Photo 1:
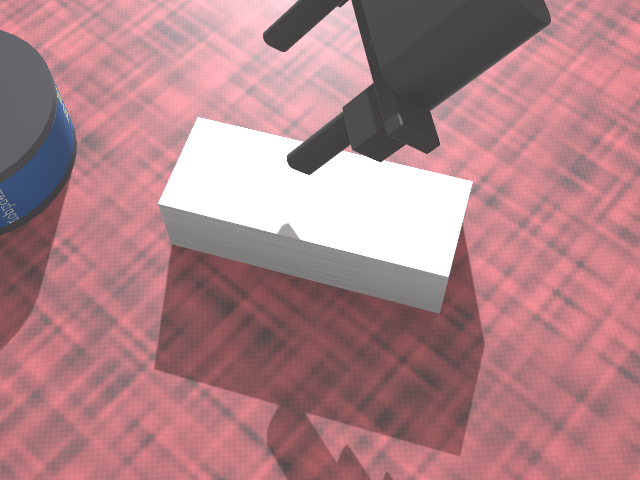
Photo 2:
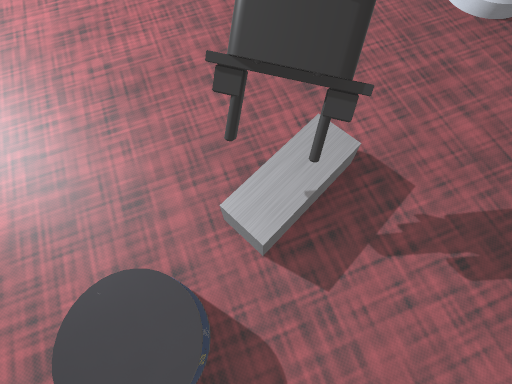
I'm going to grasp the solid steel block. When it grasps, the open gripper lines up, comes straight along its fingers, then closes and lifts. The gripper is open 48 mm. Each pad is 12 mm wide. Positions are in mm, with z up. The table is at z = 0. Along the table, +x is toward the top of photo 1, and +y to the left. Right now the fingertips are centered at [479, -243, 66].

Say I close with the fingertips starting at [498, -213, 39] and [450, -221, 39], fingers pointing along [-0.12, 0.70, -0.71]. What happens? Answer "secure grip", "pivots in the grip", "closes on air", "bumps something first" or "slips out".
closes on air
